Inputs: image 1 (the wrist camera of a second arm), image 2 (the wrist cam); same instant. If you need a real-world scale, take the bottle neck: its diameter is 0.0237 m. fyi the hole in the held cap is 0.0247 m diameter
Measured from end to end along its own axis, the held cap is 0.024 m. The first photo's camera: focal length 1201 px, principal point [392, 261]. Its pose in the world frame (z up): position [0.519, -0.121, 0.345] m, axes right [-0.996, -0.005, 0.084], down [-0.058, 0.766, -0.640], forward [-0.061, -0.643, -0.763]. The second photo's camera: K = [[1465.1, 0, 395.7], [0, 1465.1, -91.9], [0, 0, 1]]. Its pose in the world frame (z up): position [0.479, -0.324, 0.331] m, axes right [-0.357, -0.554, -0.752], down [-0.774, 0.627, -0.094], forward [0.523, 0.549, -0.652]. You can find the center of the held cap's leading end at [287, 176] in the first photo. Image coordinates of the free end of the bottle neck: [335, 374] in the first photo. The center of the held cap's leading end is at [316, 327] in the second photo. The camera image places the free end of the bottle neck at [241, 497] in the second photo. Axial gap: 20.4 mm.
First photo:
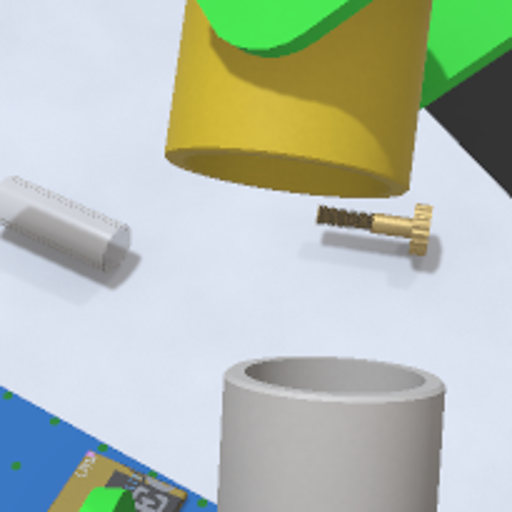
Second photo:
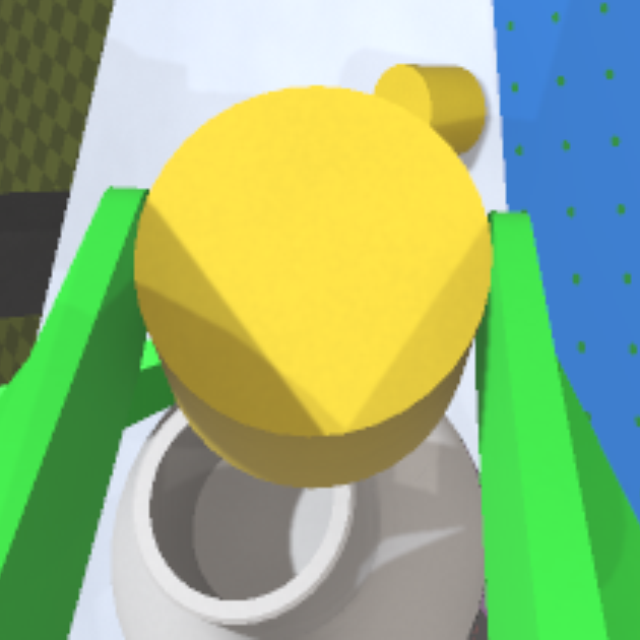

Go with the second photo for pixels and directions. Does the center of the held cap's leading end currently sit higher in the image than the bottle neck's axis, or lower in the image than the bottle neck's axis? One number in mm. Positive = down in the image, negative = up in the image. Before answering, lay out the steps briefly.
Leading end at [316, 327], bottle neck at [241, 497]
Gap along the axis ≈ 20.4 mm
Pushed straight on, it lands at [351, 378]
Its miss has a component of 115.6 px up in the image
Scale that way ≈ 9.97 px/mm
Offset = 115.6 / 9.97 = 11.6 mm
So: -11.6

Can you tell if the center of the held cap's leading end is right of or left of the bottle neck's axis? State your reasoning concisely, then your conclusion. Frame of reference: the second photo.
Leading end at [316, 327], bottle neck at [241, 497]
Gap along the axis ≈ 20.4 mm
Pushed straight on, it lands at [351, 378]
Its miss has a component of 106.7 px right
Scale that way ≈ 9.39 px/mm
Offset = 106.7 / 9.39 = 11.4 mm
So: Right

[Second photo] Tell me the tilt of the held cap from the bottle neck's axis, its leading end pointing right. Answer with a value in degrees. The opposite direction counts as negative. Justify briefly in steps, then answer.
Leading end at [316, 327]
20 mm back along its center line: [314, 263]
If it were straight, that would be at [270, 263]
The difference has a component of 42.9 px right
At about 11.87 px/mm, that's 42.9 / 11.87 = 3.6 mm
Its tail end leans asin(3.6 / 20) = 10° that way, so its leading end points left
So: -10

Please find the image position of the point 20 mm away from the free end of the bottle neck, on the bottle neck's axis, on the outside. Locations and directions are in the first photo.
[346, 186]

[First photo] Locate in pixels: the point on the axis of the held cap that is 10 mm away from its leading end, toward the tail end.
[298, 92]

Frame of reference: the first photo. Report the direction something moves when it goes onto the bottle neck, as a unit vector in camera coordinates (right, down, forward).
[-0.06, 0.99, 0.08]

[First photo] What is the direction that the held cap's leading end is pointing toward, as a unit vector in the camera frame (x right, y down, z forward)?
[-0.12, 0.99, -0.09]

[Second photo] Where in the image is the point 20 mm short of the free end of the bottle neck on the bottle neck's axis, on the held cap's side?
[191, 460]

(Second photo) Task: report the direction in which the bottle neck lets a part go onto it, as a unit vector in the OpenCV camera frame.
[0.14, 0.51, 0.85]

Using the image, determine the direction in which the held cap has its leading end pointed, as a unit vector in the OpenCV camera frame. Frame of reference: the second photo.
[-0.04, 0.51, 0.86]

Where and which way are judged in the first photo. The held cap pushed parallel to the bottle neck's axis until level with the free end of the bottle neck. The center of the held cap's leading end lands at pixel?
[277, 348]
